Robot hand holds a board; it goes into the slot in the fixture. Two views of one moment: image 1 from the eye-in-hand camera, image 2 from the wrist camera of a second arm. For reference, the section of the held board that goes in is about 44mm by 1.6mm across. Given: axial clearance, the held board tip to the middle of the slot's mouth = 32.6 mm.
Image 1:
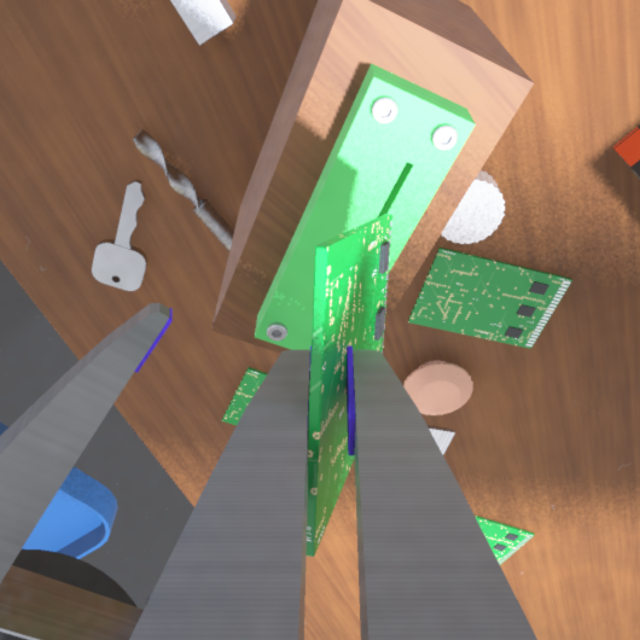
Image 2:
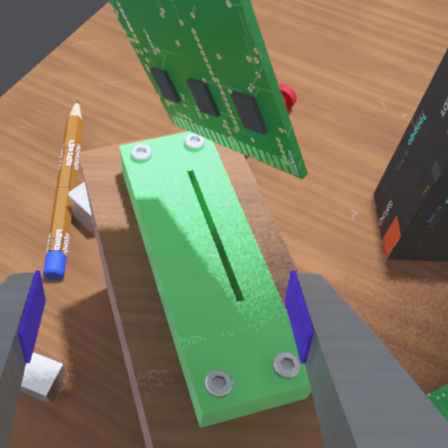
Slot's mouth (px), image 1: (371, 234)
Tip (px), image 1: (382, 309)
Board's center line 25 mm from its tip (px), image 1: (365, 335)
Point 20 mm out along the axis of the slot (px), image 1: (376, 274)
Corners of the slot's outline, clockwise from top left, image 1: (406, 161), (413, 164), (341, 297), (335, 294)
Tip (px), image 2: (231, 146)
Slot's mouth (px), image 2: (213, 230)
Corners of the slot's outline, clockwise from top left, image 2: (186, 171), (193, 169), (244, 300), (237, 301)
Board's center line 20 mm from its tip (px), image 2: (196, 66)
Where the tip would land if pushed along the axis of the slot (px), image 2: (219, 233)
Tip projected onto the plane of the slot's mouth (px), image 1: (374, 240)

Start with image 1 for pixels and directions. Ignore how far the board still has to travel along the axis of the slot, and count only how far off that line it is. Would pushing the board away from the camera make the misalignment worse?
Yes

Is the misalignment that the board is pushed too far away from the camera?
Yes

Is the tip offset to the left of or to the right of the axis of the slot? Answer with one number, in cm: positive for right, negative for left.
0.06

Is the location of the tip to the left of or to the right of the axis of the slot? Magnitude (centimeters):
Right, 0.06 cm

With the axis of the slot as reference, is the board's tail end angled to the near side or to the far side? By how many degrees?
Near side, 25 deg

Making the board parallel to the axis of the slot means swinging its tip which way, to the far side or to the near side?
Near side

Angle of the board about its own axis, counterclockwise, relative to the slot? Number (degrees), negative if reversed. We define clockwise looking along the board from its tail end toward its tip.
24

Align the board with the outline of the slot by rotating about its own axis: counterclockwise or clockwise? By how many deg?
Clockwise, 24 deg

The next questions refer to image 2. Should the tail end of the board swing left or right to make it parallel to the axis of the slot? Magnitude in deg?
Right, 26 deg

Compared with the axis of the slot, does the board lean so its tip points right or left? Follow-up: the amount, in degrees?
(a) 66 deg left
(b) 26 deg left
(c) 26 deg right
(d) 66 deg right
c
